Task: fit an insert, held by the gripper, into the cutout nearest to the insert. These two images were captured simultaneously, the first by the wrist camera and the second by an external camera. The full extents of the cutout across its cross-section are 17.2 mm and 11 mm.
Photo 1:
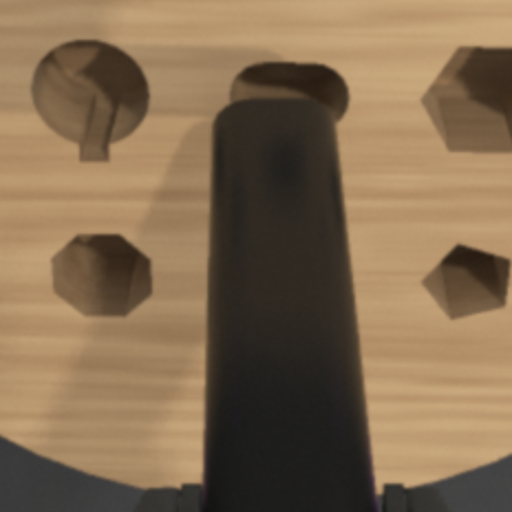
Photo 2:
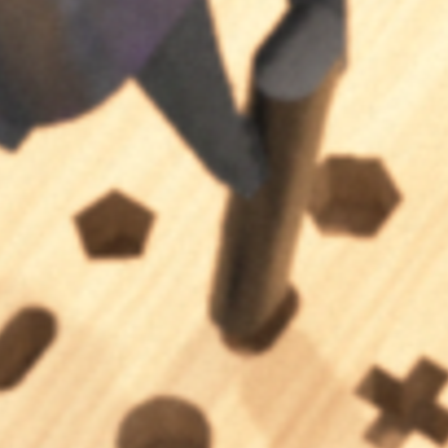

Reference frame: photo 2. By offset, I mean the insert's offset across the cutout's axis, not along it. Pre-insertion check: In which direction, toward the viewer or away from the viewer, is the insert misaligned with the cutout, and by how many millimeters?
Toward the viewer, 1.2 mm
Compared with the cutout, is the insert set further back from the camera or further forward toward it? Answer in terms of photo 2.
Further forward
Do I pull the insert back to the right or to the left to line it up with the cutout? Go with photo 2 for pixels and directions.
right
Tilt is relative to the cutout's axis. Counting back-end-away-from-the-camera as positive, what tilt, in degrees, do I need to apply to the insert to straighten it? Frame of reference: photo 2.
3 degrees
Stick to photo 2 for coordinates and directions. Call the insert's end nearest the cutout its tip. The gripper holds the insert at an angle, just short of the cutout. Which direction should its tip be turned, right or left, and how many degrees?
Right, 7 degrees
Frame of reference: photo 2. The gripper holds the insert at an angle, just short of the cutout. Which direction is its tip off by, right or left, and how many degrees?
Left, 7 degrees
